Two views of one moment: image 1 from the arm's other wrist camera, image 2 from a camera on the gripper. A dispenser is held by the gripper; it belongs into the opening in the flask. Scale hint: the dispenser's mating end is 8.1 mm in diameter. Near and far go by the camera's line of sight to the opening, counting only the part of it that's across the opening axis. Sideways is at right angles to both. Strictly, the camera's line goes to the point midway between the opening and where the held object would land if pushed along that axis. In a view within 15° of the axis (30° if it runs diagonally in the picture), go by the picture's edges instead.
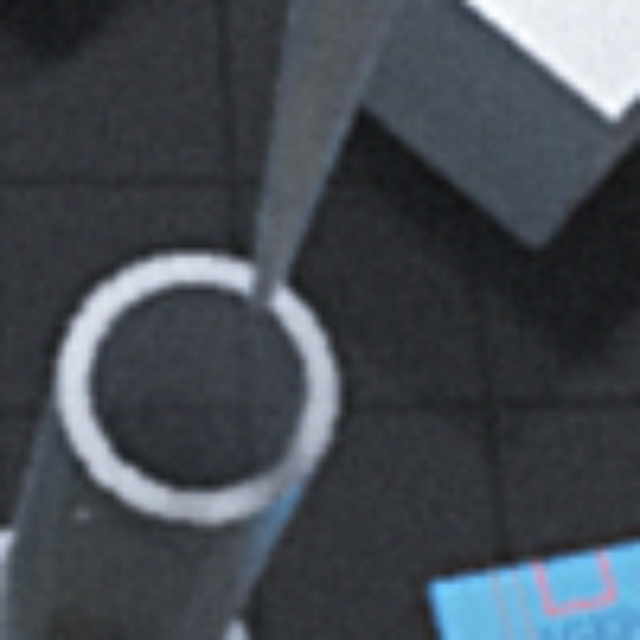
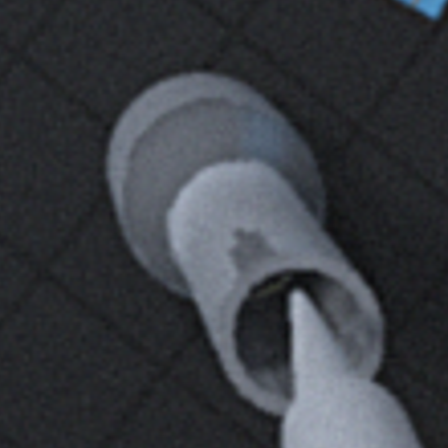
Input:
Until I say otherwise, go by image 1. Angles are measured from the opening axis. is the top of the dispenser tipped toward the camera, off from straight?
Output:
no
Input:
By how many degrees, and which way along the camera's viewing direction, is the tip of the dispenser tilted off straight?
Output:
4° toward the camera
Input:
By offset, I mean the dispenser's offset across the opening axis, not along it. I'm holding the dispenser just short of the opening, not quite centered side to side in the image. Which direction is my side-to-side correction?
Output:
Leftward.
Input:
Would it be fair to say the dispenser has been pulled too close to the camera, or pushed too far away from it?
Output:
pushed
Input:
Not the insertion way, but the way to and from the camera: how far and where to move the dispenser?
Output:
5 mm closer to the camera
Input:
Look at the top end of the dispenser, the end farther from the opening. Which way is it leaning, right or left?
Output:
Left
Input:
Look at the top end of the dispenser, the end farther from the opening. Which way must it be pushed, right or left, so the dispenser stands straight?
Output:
Right
